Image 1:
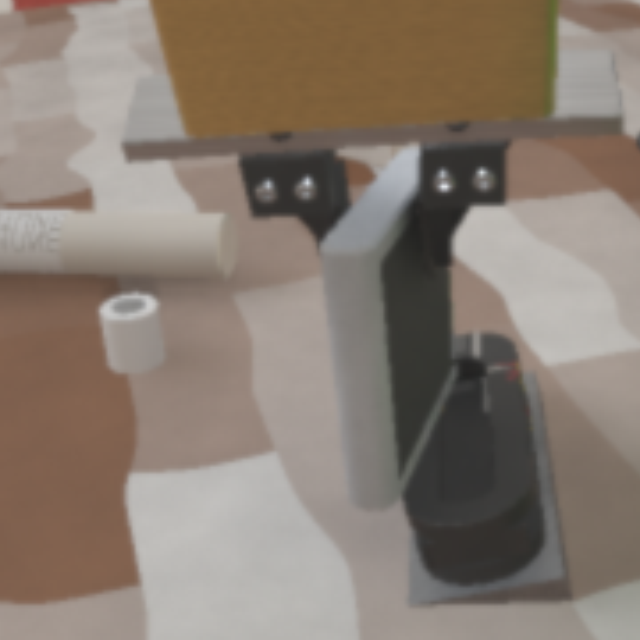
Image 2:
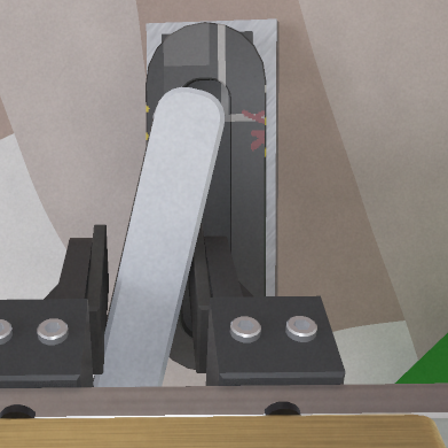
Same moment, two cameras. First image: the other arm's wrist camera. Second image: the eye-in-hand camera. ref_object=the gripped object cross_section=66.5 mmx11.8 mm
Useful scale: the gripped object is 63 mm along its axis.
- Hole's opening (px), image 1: (463, 421)
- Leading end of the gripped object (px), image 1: (406, 434)
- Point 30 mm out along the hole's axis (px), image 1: (436, 316)
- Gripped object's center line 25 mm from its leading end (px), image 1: (399, 343)
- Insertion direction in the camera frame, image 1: [0.20, 0.88, 0.43]
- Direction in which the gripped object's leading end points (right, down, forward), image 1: [0.04, 0.90, 0.43]
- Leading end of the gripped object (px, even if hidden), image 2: (150, 229)
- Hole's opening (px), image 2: (204, 212)
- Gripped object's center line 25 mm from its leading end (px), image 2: (151, 244)
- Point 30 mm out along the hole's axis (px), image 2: (192, 228)
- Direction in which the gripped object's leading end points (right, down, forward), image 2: [0.00, -0.09, 1.00]
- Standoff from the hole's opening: 2.2 mm
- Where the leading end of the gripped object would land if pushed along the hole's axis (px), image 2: (152, 228)
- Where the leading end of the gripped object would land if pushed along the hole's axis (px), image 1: (409, 441)
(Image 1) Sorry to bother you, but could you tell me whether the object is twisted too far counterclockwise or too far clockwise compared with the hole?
Clockwise
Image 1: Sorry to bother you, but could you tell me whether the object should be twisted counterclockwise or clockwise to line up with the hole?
Counterclockwise
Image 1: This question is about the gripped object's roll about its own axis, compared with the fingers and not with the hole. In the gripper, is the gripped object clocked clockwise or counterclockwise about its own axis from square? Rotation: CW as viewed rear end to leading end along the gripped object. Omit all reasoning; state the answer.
Clockwise
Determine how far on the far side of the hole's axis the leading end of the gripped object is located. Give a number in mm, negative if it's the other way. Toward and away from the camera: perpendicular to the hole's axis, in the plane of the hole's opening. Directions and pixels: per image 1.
-2.3
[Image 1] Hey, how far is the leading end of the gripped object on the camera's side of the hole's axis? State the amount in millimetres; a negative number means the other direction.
+2.3
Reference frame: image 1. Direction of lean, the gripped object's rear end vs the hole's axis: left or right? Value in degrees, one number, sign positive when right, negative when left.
+9.5
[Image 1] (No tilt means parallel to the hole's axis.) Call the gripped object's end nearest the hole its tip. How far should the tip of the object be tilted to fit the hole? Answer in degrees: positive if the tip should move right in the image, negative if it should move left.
+9.5°
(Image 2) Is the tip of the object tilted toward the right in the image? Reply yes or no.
no
